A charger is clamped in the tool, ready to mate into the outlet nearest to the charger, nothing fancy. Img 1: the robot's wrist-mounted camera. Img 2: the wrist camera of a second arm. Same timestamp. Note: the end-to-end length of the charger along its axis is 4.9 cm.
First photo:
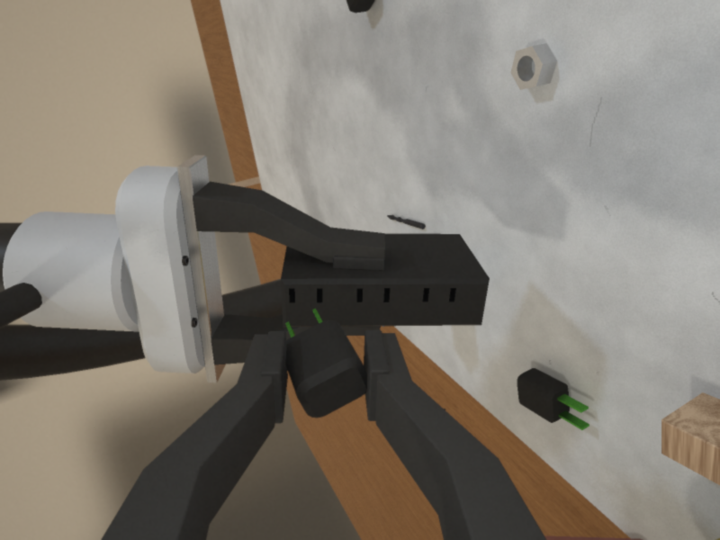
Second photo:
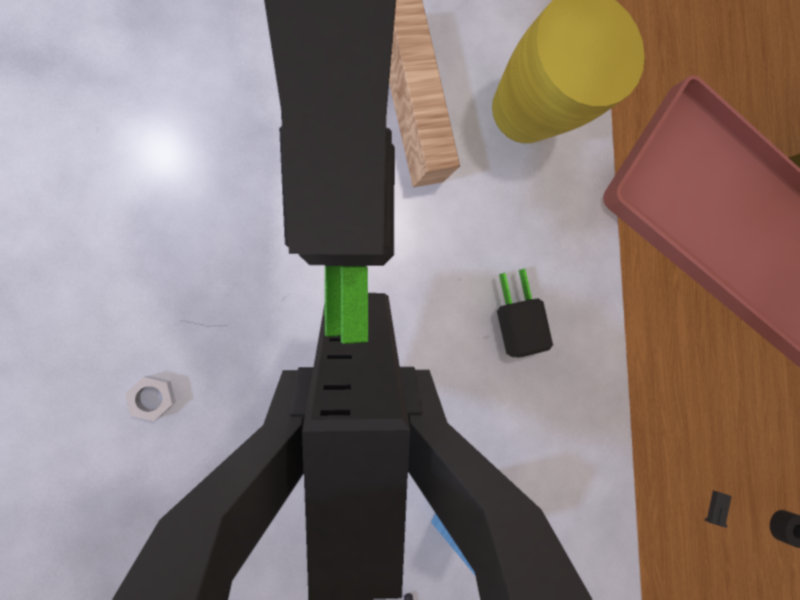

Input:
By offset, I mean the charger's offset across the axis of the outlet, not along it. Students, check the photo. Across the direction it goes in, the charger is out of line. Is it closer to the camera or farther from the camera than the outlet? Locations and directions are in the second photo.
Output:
Closer

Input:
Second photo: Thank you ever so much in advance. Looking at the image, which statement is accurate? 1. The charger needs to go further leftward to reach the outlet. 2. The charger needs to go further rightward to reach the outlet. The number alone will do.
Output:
1

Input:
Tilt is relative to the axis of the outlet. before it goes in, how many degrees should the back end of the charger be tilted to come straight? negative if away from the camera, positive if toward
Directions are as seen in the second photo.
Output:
+16°

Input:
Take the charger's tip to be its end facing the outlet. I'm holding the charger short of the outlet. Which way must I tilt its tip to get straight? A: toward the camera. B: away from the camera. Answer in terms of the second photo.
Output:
B

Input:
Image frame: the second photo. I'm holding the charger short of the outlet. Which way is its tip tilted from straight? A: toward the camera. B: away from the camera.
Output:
A
